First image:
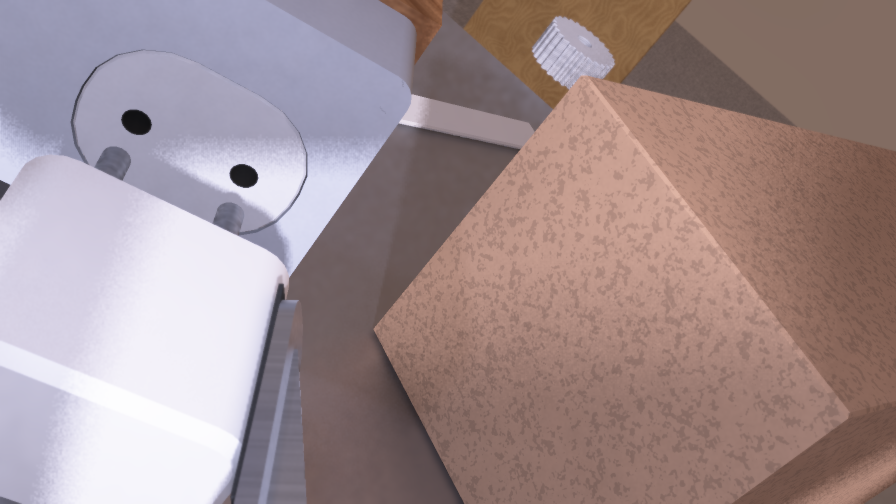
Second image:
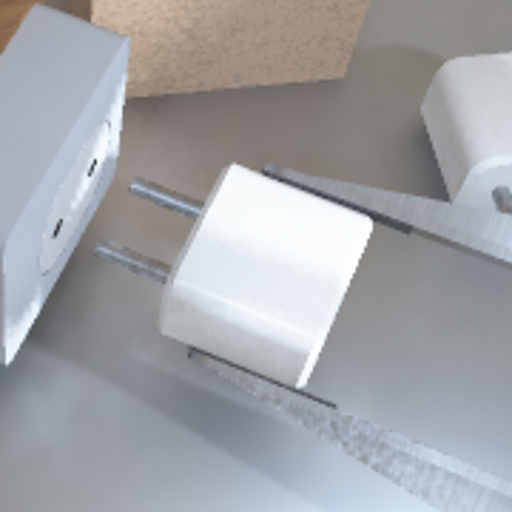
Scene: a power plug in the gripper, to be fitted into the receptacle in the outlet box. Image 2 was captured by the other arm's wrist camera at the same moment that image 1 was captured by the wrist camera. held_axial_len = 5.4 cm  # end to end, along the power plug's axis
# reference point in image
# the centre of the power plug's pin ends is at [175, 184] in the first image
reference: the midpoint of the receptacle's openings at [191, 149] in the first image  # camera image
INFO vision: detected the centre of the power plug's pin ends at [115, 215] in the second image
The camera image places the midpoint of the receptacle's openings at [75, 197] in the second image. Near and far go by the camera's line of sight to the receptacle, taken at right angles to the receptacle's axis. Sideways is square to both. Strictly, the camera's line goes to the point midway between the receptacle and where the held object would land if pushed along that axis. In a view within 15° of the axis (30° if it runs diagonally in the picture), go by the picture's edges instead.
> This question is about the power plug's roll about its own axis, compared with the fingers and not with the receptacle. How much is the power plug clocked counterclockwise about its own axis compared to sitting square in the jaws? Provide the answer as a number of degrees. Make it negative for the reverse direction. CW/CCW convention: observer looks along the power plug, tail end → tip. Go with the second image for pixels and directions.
-30
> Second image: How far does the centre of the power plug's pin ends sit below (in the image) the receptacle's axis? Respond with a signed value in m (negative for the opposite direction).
0.0002
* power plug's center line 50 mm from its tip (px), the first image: [72, 432]
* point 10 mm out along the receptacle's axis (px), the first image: [176, 184]
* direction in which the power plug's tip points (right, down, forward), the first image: [0.01, -0.62, 0.78]
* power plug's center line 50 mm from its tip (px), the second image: [323, 299]
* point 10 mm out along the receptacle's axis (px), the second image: [115, 214]
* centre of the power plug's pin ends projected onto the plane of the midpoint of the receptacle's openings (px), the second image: [75, 198]
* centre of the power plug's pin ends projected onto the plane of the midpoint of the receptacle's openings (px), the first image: [190, 149]
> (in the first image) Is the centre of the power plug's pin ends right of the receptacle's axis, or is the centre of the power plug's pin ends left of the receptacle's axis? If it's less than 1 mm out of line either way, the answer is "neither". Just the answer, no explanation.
neither
